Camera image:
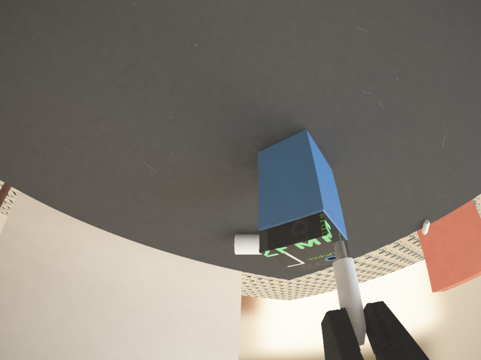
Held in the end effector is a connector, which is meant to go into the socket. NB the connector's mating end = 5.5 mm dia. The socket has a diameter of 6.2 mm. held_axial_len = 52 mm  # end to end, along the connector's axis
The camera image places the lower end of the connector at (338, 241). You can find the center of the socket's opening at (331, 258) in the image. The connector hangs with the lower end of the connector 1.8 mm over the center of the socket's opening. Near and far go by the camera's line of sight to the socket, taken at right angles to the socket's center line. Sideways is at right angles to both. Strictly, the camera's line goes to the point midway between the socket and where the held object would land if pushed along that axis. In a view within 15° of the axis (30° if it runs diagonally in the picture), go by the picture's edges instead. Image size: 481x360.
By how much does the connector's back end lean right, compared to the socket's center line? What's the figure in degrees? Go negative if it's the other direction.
4
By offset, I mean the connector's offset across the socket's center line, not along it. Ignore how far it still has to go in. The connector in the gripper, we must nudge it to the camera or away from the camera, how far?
Away from the camera, 32.1 mm.
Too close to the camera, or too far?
Too close.
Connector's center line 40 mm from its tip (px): (353, 320)
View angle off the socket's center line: 73°
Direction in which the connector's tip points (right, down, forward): [0.00, -0.74, 0.67]
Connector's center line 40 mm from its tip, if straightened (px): (347, 322)
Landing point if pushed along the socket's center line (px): (337, 238)
